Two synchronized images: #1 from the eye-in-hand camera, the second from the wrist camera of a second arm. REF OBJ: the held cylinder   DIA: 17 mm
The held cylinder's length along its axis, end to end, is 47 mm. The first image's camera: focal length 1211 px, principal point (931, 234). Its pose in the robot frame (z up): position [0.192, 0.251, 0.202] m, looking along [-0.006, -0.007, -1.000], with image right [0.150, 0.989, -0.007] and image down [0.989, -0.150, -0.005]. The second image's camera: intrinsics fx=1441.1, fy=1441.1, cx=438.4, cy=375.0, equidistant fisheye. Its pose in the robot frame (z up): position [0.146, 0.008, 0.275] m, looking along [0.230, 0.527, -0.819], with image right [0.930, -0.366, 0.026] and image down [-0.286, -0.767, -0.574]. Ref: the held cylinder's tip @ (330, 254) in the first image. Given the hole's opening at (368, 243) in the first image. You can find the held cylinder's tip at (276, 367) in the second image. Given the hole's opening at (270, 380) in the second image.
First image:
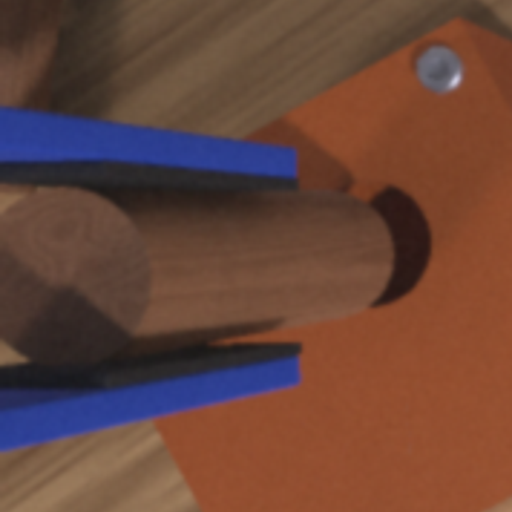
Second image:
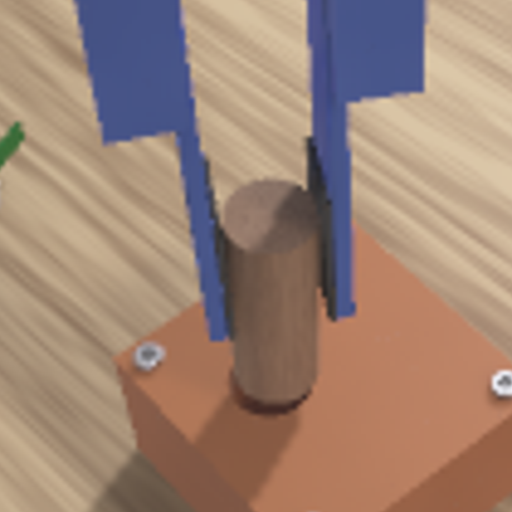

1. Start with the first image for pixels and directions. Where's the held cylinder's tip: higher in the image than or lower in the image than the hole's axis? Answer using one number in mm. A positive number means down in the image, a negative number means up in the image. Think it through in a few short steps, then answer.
Tip at (330, 254), hole at (368, 243)
Gap along the axis ≈ 6.7 mm
Pushed straight in, it lands at (355, 254)
Its miss has a component of 10.1 px down in the image
Scale that way ≈ 7.24 px/mm
Offset = 10.1 / 7.24 = 1.4 mm
=> 1.4
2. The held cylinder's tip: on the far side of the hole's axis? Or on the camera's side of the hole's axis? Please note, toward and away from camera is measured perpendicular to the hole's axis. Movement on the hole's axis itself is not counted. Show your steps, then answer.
The first image: tip at (330, 254), hole at (368, 243)
The second image: tip at (276, 367), hole at (270, 380)
Let g be the gap along the axis, d the offset away from the first image's camera, and s the offset downward in the first image
s ≈ 1.4 mm
In the first image it looks 4.5 mm out along the axis: 0.43 g + 0.9 d - 0.01 s = 4.5
In the second image it looks 2.4 mm out along the axis: 0.58 g - 0.82 d + 0.06 s = 2.4
Solving: g = 6.6 mm, d = 1.9 mm
=> far side
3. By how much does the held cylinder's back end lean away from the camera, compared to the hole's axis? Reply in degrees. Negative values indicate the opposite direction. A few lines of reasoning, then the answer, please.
If it were straight, the held cylinder would be seen about 27° from end-on
It's seen about 29° from end-on
Its back end leans 29 - 27 = 2° away from the camera, so its tip points towards the camera
=> 2
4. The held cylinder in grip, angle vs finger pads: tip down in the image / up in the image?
up
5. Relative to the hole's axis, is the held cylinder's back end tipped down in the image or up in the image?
down
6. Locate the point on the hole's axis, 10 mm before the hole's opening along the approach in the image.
(331, 244)
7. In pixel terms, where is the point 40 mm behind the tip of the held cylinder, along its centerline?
(115, 273)
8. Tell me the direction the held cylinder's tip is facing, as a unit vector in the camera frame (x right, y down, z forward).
[0.04, -0.03, 1.00]
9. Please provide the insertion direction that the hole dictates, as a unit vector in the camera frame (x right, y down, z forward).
[0.01, 0.01, 1.00]
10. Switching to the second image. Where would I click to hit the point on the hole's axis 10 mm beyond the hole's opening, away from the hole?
(267, 351)
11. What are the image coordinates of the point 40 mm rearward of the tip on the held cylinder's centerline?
(271, 240)
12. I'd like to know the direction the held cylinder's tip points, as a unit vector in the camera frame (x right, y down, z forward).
[-0.07, 0.55, 0.83]
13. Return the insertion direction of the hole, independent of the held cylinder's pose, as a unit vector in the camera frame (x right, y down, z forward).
[-0.03, 0.57, 0.82]
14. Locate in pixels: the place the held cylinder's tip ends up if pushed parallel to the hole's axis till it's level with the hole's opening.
(279, 386)
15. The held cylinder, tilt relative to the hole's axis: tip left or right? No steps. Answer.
left
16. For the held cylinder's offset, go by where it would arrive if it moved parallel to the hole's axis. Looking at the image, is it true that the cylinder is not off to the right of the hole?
No
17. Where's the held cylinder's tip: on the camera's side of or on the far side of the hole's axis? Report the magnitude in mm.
camera's side, 1.7 mm
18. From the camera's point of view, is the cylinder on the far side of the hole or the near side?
The near side
